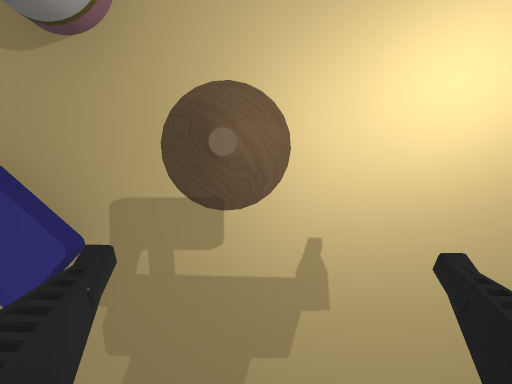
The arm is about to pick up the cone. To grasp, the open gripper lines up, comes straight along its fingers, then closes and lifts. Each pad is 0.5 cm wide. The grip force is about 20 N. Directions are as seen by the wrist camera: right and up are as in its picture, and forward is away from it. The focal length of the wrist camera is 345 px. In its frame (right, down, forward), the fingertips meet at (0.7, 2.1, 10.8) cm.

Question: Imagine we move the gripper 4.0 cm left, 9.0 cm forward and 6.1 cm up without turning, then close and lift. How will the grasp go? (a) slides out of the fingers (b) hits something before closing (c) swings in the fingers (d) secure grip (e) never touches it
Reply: a

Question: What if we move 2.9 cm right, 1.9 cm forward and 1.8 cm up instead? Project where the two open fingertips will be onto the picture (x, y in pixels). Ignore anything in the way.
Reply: (215, 194) and (484, 201)
